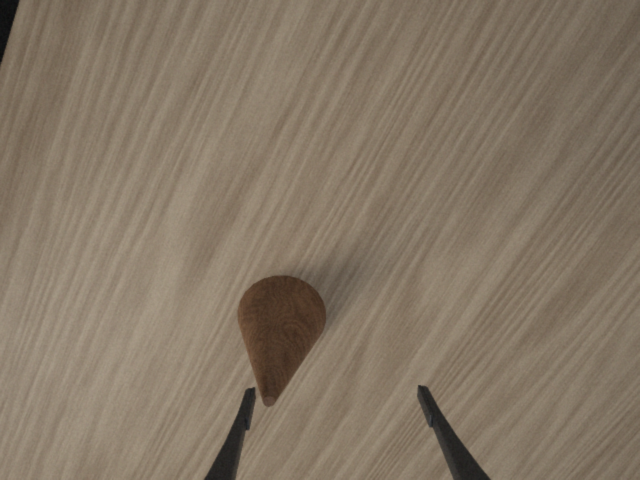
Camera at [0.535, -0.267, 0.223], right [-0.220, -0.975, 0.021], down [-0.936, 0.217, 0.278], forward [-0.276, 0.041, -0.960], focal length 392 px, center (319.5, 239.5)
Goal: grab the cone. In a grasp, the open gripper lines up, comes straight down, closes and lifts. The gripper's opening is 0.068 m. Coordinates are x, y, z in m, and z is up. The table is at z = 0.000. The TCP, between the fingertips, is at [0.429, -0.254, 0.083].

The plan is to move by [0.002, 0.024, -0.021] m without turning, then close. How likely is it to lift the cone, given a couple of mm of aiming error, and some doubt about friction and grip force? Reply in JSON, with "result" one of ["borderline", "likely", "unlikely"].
{"result": "borderline"}
